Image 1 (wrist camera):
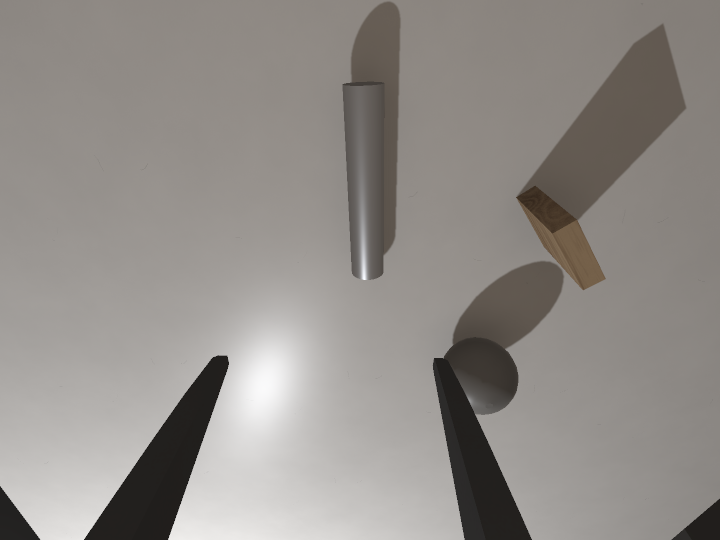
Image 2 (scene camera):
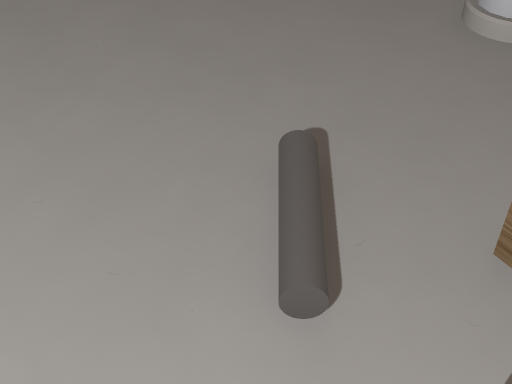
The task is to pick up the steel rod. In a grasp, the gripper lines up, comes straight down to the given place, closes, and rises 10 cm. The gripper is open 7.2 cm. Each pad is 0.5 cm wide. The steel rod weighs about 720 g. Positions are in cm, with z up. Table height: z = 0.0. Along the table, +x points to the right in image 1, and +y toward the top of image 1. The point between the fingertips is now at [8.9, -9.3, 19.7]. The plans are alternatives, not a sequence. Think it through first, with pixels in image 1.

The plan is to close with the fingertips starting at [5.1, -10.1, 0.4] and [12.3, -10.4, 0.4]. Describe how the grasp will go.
Open fingertips: [301, 192] and [390, 195]
Their height above the table: 0.4 cm
Way in: clear.
The fingers overlap it by 2.5 cm from their tips.
Width at the pads: 2.8 cm
Once gripped, the pads press on it head-on.
Weight: about 720 g
Center of mass: [365, 190], 0.7 cm horizontally from the middle of where it's gripped
The pads can hold that.
Answer: It's held firmly, and lifts cleanly.

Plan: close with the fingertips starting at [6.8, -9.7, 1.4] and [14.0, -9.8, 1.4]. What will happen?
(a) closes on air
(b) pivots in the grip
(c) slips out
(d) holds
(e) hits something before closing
Open fingertips: [320, 191] and [412, 193]
Their height above the table: 1.4 cm
Way in: clear.
The fingers overlap it by 1.4 cm from their tips.
Width at the pads: 2.7 cm
Once gripped, the pads press on it about 5° from head-on.
Weight: about 720 g
Center of mass: [365, 190], 0.2 cm horizontally from the middle of where it's gripped
The pads can hold that.
Answer: d

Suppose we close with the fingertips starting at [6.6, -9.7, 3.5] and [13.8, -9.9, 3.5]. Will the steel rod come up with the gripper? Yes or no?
Open fingertips: [315, 201] and [413, 204]
Their height above the table: 3.5 cm
Way in: clear.
Between the pads: nothing. They close 0.7 cm short of it.
Answer: No

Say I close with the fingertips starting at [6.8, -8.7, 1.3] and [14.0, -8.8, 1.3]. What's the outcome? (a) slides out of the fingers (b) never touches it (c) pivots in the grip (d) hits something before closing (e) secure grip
Open fingertips: [319, 179] and [412, 180]
Their height above the table: 1.3 cm
Way in: clear.
The fingers overlap it by 1.5 cm from their tips.
Width at the pads: 2.8 cm
Once gripped, the pads press on it head-on.
Weight: about 720 g
Center of mass: [365, 190], 0.8 cm horizontally from the middle of where it's gripped
The pads can hold that.
Answer: e

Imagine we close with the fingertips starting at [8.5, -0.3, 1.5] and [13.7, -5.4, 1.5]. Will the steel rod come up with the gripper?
Open fingertips: [339, 51] and [412, 133]
Their height above the table: 1.5 cm
Way in: clear.
The fingers overlap it by 1.3 cm from their tips.
They meet a corner or a slope.
That's too steep for friction to hold.
Answer: No.

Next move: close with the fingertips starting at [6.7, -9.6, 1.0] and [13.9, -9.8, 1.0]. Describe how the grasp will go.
Open fingertips: [319, 188] and [410, 191]
Their height above the table: 1.0 cm
Way in: clear.
The fingers overlap it by 1.8 cm from their tips.
Width at the pads: 2.8 cm
Once gripped, the pads press on it head-on.
Weight: about 720 g
Center of mass: [365, 190], 0.1 cm horizontally from the middle of where it's gripped
The pads can hold that.
Answer: It's held firmly, and lifts cleanly.
